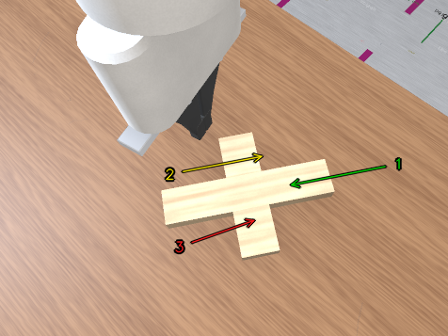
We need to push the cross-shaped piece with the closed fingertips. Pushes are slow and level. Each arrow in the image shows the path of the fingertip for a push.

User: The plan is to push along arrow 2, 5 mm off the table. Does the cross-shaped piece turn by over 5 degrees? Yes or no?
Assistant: Yes
